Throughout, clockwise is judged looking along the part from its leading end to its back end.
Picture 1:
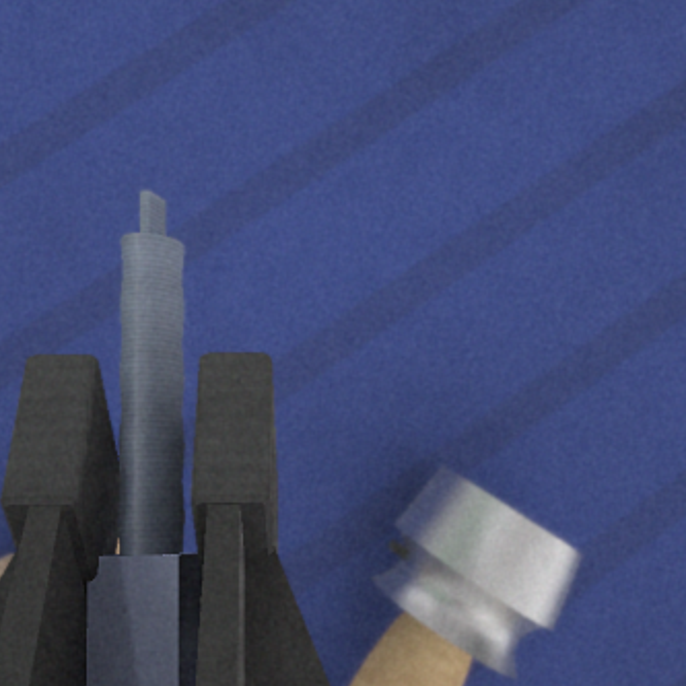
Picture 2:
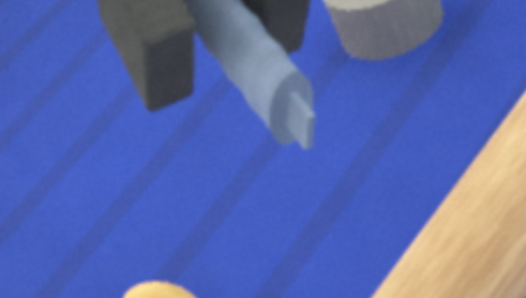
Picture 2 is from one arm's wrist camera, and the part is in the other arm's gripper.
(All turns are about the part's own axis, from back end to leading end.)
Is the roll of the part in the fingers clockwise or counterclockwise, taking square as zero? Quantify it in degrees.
Clockwise, 14°
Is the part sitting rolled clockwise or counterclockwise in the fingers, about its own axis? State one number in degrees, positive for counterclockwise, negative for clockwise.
-14
